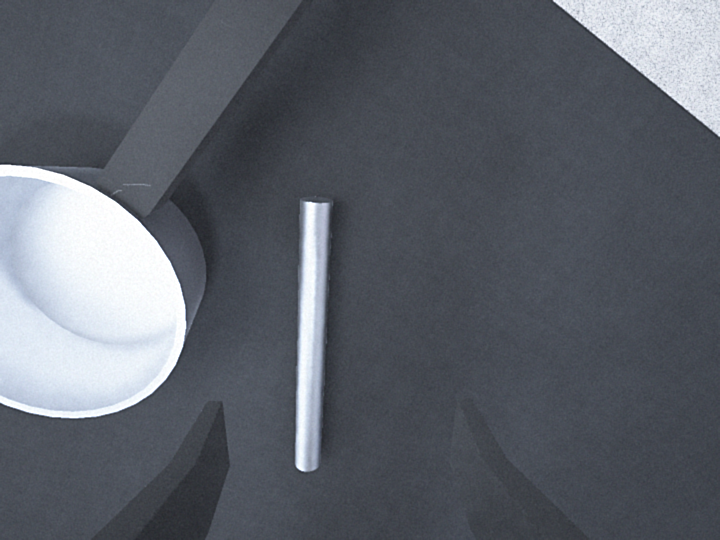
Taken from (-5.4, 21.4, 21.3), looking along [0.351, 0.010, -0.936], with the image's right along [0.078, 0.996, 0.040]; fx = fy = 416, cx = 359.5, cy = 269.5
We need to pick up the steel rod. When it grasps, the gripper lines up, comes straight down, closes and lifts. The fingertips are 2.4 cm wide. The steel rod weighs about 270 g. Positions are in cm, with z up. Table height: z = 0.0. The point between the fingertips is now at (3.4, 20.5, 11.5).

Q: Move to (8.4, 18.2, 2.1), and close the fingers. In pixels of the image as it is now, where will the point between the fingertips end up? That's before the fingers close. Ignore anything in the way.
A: (307, 386)

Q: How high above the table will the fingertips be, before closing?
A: 2.1 cm

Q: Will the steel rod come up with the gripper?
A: No.
